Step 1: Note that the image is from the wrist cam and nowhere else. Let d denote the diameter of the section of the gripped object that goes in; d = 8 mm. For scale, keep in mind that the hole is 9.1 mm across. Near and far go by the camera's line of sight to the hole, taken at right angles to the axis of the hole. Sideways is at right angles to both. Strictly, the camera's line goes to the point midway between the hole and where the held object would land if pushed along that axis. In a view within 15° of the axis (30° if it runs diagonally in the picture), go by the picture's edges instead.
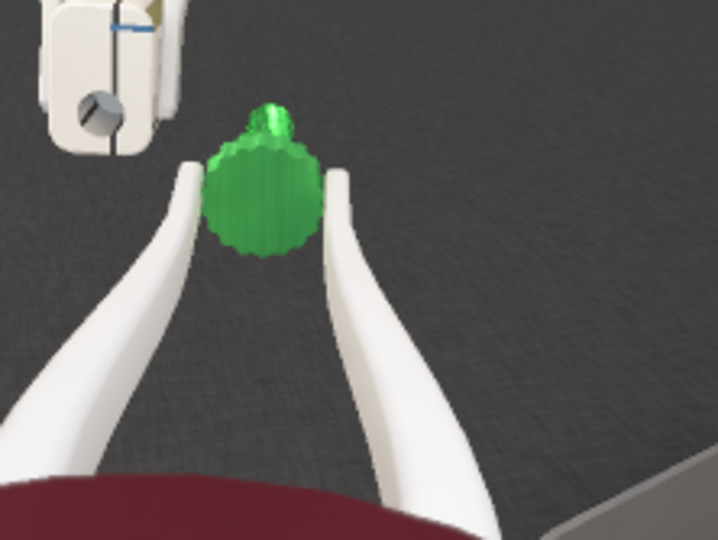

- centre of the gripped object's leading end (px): (270, 124)
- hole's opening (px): (101, 114)
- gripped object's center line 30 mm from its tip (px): (262, 201)
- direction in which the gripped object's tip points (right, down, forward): [0.04, -0.39, 0.92]
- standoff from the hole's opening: 10.7 mm
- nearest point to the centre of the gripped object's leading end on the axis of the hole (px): (90, 129)
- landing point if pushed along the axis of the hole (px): (272, 109)

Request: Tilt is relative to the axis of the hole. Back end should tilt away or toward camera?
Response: toward

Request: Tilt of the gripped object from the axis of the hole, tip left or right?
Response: left

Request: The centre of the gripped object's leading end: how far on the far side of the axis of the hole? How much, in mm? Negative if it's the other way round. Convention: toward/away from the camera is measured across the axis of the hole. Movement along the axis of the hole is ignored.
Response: -14.6
